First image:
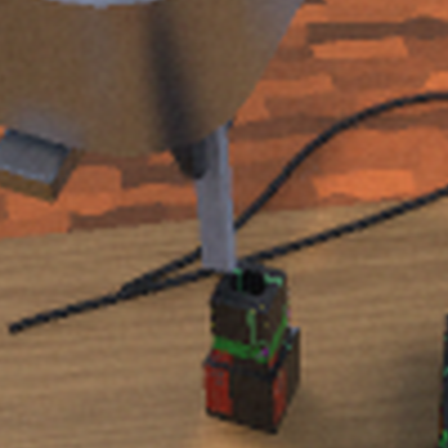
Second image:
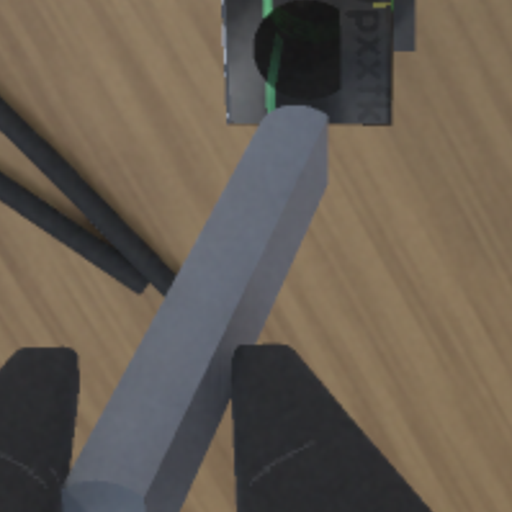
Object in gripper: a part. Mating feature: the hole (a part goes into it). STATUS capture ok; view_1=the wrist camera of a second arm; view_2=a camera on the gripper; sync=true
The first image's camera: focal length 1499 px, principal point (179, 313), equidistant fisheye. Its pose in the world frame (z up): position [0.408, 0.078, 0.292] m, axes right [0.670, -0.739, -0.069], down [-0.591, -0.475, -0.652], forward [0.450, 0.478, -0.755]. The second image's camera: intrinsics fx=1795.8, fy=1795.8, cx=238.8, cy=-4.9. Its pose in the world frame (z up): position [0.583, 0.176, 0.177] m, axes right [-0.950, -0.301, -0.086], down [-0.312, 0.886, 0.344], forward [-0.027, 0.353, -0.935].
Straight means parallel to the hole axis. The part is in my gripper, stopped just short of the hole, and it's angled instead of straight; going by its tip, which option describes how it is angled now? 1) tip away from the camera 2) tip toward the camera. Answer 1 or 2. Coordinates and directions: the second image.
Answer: 2
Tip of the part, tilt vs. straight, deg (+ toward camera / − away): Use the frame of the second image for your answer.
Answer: 7.4°
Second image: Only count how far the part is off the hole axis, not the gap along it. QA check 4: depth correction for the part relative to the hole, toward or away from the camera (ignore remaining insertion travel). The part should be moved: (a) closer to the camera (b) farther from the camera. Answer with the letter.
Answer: a
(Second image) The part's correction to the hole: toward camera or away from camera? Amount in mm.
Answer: Toward camera, 6.9 mm.
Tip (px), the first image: (219, 264)
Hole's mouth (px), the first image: (248, 284)
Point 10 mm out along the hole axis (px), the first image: (246, 253)
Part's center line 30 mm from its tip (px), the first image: (209, 148)
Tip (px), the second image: (301, 146)
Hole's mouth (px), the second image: (306, 50)
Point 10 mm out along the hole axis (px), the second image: (300, 99)
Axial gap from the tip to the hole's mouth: 3.6 mm
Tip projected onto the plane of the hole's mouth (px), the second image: (303, 128)
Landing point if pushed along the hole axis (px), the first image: (220, 275)
